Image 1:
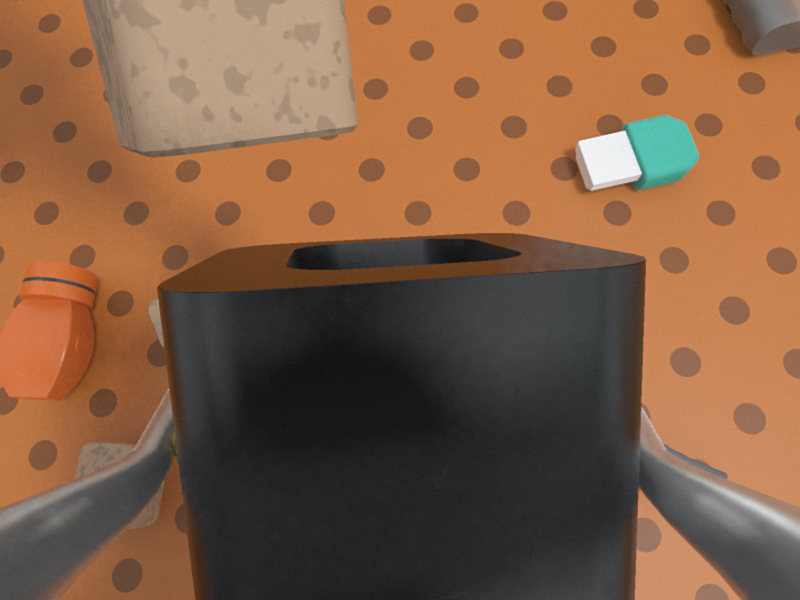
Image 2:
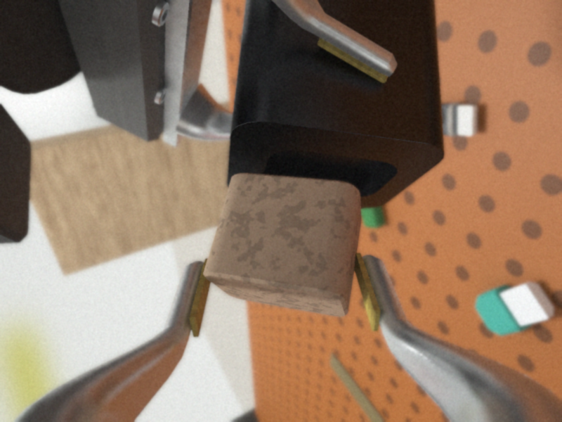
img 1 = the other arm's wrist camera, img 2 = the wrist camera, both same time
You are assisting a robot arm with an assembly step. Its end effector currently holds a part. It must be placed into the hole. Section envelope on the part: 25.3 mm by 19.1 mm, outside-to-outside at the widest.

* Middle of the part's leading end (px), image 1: (231, 140)
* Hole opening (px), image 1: (395, 250)
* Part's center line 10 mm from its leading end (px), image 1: (210, 31)
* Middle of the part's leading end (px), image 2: (298, 198)
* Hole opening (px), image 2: (326, 176)
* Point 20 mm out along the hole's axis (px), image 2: (323, 253)
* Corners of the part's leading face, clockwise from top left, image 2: (230, 171), (356, 182), (360, 223), (254, 211)
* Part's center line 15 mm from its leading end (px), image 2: (283, 269)
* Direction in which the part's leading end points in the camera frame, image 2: [0.21, -0.90, 0.39]
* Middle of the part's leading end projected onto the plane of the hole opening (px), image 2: (301, 141)
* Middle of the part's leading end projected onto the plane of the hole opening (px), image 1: (243, 268)
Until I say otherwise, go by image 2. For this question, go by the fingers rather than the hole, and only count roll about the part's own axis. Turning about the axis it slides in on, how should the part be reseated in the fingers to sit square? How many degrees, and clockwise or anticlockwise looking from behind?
11 degrees clockwise
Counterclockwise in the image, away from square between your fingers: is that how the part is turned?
Yes
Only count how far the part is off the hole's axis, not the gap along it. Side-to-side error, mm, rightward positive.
-6.1 mm
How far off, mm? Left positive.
6.1 mm
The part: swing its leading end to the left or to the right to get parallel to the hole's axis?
Left
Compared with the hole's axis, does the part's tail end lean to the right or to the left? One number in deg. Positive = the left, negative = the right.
8
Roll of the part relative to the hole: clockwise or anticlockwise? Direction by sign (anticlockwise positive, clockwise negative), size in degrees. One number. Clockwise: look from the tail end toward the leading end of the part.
22
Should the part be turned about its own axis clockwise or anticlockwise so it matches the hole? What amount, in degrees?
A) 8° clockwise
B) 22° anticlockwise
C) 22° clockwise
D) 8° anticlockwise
C
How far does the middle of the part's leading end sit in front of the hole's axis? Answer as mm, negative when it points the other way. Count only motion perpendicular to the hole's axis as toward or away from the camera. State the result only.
18.9
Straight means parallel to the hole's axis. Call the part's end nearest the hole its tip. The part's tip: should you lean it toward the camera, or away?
toward
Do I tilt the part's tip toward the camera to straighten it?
Yes.
